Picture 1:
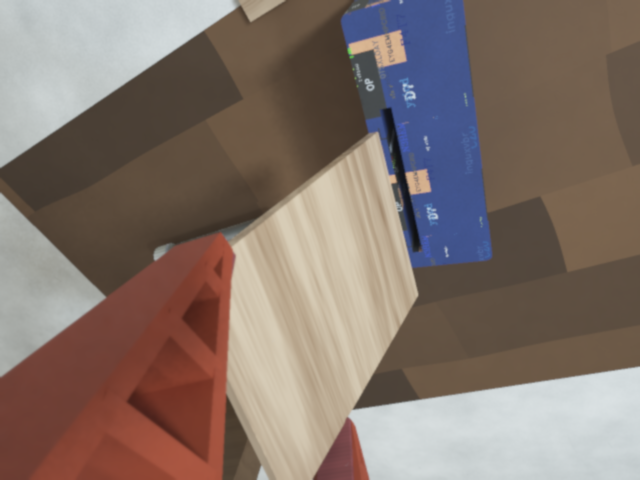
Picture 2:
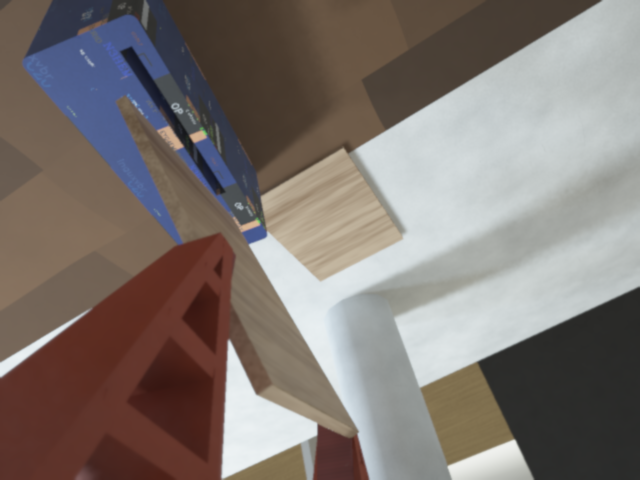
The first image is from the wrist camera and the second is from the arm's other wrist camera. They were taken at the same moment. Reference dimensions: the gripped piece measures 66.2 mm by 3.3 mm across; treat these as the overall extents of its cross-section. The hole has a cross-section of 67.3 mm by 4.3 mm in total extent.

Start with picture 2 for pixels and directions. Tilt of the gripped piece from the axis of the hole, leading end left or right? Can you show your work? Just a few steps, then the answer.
Leading end at (184, 169)
50 mm back along its center line: (244, 277)
If it were straight, that would be at (186, 287)
The difference has a component of 58.3 px right
At about 3.81 px/mm, that's 58.3 / 3.81 = 15.3 mm
Its rear end leans asin(15.3 / 50) = 18° that way, so its leading end points left
So: left
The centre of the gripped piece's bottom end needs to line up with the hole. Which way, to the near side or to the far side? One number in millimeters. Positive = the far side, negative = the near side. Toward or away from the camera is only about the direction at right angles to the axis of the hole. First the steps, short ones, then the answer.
Picture 2: leading end at (184, 169), hole at (180, 132)
Picture 1: leading end at (395, 219), hole at (403, 187)
Let g be the gap along the axis, d the offset away from picture 2's camera, and s the offset to the right in picture 2
s ≈ 1.2 mm
In picture 2 it looks 12.2 mm out along the axis: 0.55 g + 0.84 d = 12.2
In picture 1 it looks 12.0 mm out along the axis: 0.5 g - 0.85 d - 0.18 s = 12.0
Solving: g = 23.2 mm, d = -0.7 mm
So: 0.7
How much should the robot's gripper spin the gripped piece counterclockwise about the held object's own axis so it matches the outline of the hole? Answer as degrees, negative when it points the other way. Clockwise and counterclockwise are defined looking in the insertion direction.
-3
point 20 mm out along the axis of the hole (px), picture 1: (399, 214)
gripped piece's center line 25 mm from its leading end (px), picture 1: (367, 253)
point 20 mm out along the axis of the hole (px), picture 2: (180, 165)
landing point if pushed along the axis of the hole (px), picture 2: (183, 130)
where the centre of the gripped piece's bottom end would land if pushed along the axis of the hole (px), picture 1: (399, 187)
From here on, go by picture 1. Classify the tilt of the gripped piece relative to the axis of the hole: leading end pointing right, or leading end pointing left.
right
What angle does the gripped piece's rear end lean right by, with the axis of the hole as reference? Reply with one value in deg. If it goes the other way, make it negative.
-17
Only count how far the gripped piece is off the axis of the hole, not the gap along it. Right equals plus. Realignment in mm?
1.3 mm
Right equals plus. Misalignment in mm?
-1.3 mm
